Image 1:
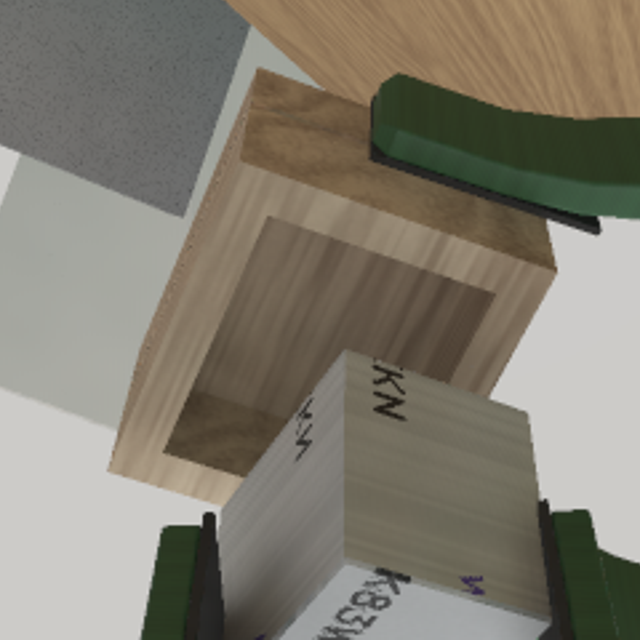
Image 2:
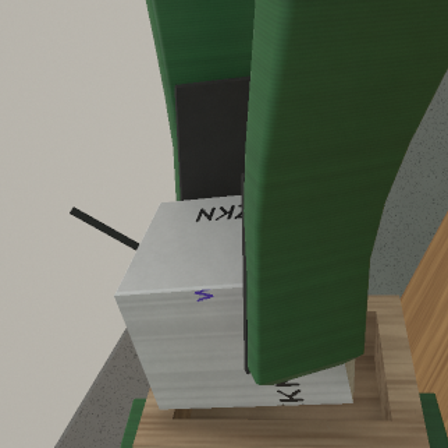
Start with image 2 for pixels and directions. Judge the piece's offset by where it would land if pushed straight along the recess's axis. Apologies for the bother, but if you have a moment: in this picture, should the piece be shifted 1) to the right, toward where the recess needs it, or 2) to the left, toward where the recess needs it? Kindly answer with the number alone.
1

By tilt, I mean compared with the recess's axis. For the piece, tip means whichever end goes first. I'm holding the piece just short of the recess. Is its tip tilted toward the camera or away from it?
Away from the camera.

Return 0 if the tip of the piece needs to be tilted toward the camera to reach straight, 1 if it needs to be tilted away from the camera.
0

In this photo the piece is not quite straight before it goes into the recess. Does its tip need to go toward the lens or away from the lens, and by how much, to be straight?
Toward the lens, 4°

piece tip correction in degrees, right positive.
-10

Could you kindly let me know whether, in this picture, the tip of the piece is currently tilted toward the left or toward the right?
The tip is tilted toward the right.

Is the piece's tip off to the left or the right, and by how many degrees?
The right, 10°

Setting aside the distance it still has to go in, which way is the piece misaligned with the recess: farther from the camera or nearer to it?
Nearer

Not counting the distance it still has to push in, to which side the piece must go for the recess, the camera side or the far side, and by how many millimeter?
To the far side, 7.2 mm.

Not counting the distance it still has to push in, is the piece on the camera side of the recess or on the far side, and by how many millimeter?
On the camera side, 7.2 mm.

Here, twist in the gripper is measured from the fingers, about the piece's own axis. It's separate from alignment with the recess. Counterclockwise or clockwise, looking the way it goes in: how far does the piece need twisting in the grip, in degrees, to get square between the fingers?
counterclockwise, 30 degrees

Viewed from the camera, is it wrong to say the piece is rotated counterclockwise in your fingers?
Yes

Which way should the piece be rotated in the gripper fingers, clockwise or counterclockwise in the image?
Counterclockwise

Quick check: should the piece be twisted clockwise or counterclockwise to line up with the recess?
counterclockwise

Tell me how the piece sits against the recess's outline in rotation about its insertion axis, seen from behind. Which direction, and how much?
Clockwise, 6 degrees
